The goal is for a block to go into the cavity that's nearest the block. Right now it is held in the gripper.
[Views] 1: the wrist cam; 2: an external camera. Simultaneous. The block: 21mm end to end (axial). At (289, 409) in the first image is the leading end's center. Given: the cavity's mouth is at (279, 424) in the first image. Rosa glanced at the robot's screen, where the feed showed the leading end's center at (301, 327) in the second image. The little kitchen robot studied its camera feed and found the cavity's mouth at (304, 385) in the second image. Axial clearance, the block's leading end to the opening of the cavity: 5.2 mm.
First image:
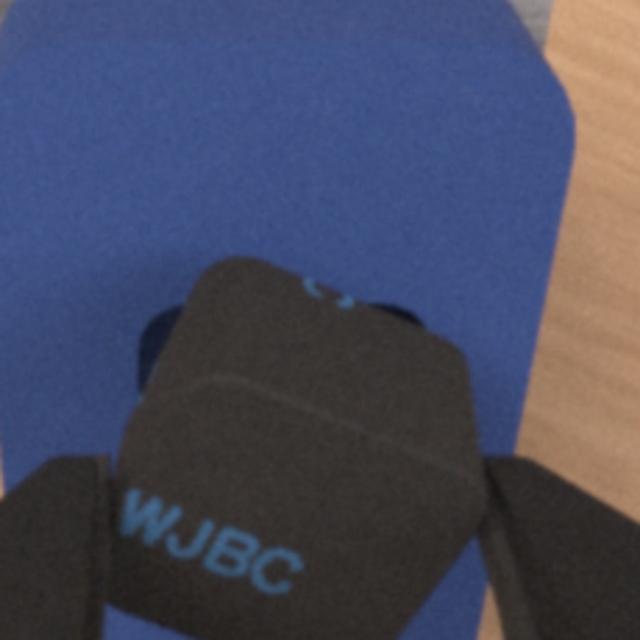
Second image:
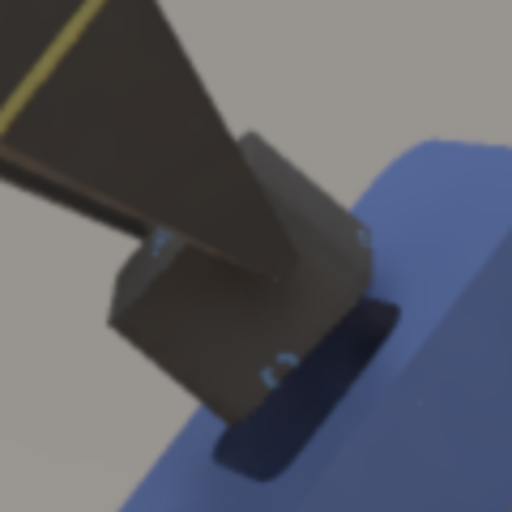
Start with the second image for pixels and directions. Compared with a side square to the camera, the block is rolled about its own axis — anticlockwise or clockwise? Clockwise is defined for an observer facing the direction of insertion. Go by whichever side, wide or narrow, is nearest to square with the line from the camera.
clockwise
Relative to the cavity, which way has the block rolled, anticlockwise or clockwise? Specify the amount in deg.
clockwise, 22°
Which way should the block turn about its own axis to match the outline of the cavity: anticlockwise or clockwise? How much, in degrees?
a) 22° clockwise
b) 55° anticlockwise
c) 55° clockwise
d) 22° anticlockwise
d
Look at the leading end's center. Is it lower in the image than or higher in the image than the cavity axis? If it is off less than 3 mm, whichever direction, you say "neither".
higher
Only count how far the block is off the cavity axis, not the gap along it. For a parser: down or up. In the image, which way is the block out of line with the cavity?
up
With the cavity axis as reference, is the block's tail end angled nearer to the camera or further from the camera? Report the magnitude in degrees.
further, 7°
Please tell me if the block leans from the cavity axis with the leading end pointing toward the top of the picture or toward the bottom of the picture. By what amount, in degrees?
down, 1°
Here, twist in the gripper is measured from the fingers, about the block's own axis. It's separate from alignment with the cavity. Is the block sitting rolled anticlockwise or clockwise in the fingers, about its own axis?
clockwise
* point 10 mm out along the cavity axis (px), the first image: (286, 484)
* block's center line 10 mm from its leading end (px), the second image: (244, 279)
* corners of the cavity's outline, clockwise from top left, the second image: (332, 288), (412, 307), (273, 489), (202, 458)
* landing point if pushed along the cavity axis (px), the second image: (330, 352)
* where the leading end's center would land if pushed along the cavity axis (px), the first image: (285, 380)
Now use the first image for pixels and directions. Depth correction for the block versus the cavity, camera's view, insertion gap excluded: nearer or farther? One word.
farther
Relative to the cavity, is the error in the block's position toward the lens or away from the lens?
Toward the lens
